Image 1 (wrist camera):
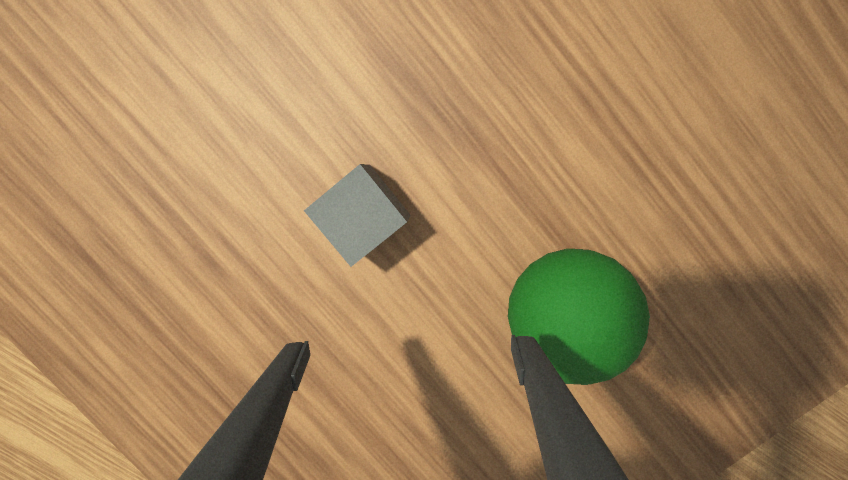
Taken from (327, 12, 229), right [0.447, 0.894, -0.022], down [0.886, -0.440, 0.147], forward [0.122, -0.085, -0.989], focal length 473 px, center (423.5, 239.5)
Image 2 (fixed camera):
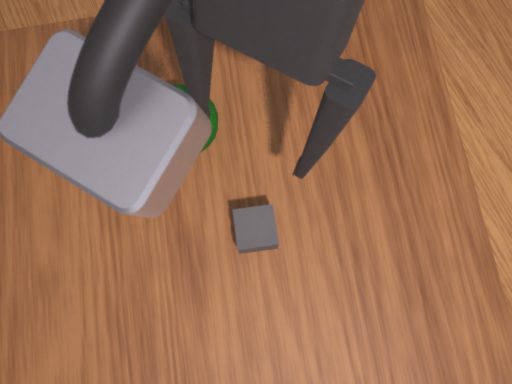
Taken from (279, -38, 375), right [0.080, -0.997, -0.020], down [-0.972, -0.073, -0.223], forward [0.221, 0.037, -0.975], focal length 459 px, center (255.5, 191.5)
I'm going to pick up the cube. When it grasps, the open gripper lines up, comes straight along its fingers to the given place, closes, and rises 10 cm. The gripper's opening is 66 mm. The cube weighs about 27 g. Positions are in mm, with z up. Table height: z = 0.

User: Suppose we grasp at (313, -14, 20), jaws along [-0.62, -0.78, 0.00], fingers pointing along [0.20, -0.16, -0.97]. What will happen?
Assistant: A finger catches its edge, and pushes it aside.
